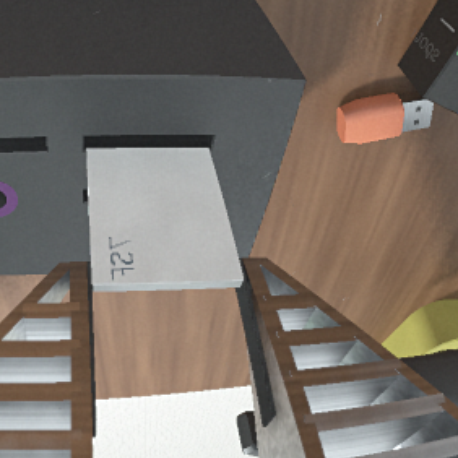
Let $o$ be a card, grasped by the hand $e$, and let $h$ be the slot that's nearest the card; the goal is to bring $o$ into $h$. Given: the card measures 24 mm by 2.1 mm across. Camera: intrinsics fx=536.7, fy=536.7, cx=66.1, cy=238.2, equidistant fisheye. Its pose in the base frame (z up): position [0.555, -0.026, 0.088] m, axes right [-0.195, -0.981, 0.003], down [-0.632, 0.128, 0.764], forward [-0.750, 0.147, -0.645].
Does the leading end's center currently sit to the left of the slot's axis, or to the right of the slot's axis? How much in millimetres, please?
left, 0.5 mm
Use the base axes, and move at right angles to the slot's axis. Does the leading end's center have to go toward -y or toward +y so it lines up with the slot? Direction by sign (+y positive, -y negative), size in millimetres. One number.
-0.5
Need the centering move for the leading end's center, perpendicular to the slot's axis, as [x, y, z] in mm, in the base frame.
[0.8, -0.5, 0.0]
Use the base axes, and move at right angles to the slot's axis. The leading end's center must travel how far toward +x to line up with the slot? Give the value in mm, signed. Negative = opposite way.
+0.8
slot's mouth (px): (149, 143)
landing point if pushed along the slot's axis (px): (147, 146)
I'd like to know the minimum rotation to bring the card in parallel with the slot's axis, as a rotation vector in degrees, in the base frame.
[0, 0, 0]
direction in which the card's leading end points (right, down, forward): [0.00, -0.76, 0.64]
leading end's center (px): (147, 151)
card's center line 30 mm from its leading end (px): (167, 276)
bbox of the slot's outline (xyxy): [83, 136, 213, 151]
